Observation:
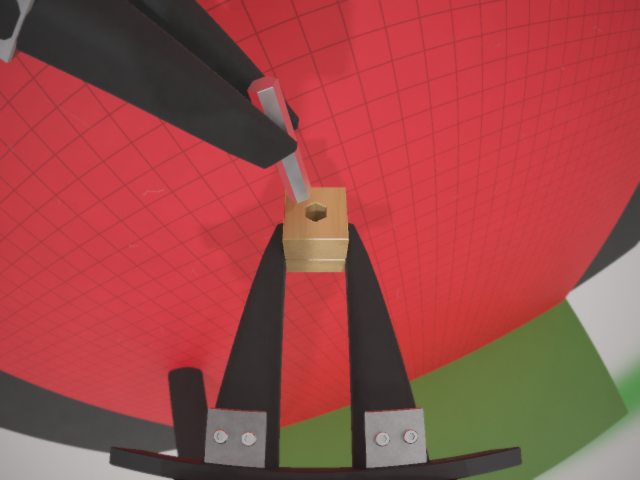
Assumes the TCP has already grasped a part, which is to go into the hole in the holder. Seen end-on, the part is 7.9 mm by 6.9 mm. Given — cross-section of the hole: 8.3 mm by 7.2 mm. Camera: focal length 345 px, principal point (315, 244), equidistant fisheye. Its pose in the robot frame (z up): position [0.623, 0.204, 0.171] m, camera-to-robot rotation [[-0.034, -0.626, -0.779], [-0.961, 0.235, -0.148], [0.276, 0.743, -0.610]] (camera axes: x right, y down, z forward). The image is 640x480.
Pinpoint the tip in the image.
(300, 194)

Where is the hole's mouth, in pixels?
(315, 211)

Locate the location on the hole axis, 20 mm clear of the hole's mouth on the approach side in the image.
(315, 171)

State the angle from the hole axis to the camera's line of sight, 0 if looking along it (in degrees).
37.6°

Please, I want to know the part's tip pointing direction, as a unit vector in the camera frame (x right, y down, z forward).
[0.19, 0.53, 0.83]

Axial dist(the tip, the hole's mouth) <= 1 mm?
No

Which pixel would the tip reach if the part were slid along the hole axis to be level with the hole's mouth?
(301, 210)

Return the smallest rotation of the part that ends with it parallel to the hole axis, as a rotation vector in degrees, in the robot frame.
[1, -3, -10]

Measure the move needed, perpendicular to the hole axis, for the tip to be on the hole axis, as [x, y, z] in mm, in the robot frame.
[-0.2, -4.7, 1.7]

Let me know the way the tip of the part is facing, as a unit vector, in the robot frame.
[-0.98, -0.18, -0.06]

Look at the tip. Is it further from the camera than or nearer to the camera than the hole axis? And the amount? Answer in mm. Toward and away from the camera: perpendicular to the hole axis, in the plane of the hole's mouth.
Further, 0.5 mm

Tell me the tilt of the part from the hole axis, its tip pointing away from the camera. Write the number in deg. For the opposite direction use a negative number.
-0.8

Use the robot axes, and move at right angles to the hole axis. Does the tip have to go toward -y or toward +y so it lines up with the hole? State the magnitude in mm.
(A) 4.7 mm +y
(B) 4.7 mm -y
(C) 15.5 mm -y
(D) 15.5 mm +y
B

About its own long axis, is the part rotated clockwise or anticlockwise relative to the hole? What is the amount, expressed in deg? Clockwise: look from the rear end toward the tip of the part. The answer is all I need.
Clockwise, 12.0°

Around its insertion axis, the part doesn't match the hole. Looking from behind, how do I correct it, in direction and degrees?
Counter-clockwise by 12.0°

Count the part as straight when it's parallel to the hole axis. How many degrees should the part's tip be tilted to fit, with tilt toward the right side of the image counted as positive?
-10.8°

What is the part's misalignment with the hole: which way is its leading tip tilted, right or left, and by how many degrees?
Right, 10.8 degrees
